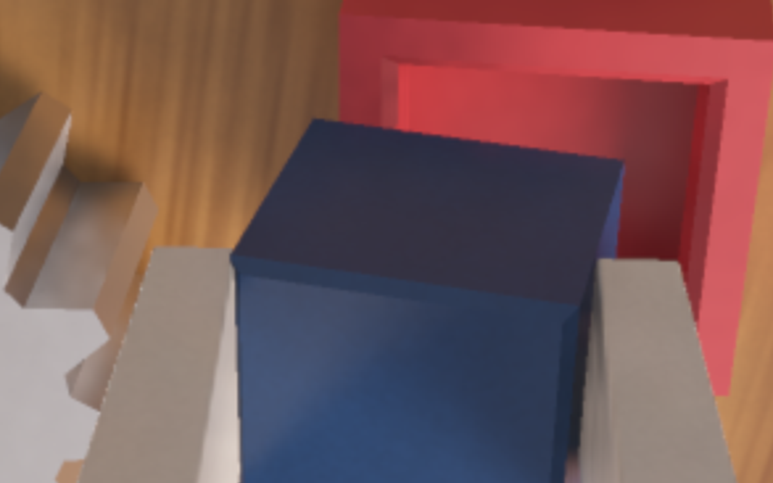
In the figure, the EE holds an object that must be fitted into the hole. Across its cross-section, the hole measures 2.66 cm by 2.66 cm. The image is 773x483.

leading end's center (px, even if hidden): [463, 268]

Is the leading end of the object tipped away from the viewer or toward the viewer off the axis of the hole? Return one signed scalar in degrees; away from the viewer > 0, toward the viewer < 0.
1
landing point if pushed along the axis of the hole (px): [470, 211]
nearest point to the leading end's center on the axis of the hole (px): [540, 272]
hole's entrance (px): [544, 215]

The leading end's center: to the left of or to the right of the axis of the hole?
left

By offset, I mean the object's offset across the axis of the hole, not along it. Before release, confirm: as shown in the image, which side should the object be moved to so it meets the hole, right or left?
Right

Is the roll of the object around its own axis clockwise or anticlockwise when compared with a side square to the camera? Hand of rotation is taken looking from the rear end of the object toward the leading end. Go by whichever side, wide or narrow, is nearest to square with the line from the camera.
anticlockwise

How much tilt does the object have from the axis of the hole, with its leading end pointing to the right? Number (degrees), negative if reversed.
8

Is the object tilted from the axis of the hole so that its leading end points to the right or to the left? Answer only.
right
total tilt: 8 degrees
